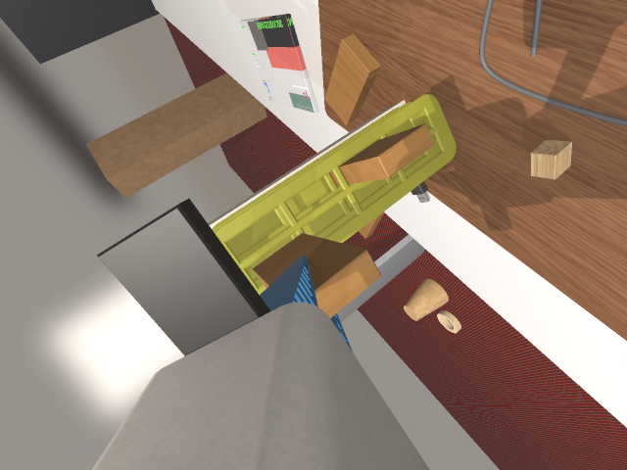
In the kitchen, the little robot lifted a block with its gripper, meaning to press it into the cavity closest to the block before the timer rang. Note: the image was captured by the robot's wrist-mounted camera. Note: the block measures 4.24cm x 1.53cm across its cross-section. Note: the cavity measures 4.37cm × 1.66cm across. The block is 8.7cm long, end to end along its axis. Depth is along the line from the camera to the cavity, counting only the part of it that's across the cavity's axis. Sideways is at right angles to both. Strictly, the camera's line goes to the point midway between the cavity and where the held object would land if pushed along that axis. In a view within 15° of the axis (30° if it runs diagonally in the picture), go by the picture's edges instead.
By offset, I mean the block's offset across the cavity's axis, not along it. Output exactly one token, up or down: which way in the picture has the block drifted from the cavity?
up

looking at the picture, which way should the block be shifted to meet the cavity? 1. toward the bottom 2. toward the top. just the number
1

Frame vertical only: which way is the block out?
Toward the top
